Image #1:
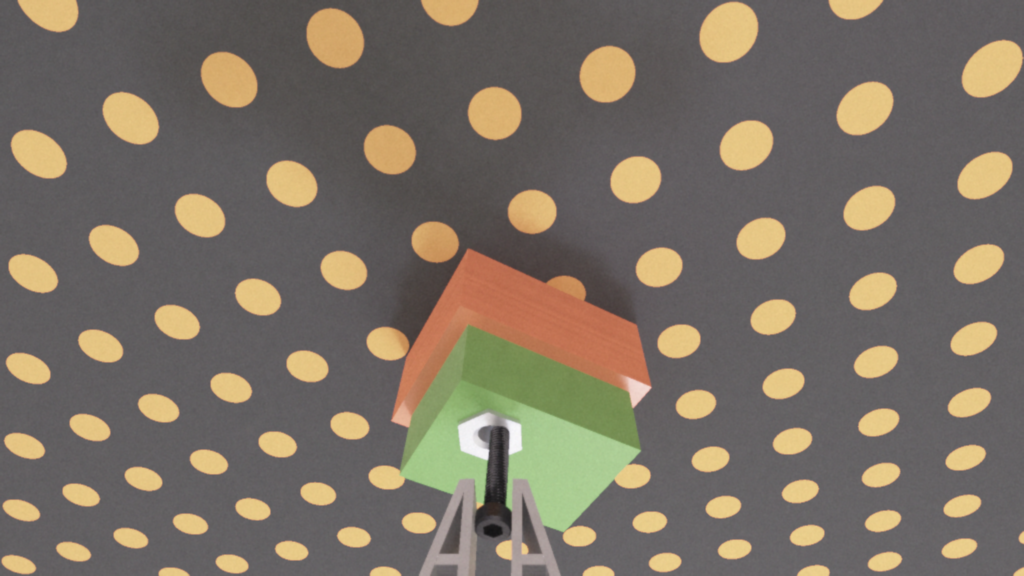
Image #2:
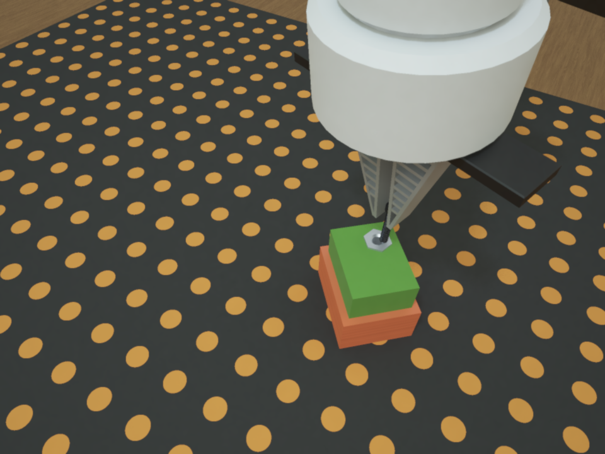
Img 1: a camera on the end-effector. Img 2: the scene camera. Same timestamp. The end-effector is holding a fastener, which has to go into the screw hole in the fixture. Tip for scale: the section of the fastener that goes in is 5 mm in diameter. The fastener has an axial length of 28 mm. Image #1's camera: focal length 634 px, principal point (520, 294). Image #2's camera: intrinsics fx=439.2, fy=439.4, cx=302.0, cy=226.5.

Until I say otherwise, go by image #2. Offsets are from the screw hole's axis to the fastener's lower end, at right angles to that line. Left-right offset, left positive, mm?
-3 mm

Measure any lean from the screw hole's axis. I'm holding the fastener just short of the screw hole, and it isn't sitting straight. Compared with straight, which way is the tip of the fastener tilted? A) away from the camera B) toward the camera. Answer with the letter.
B

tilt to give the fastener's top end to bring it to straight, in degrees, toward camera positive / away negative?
+4°
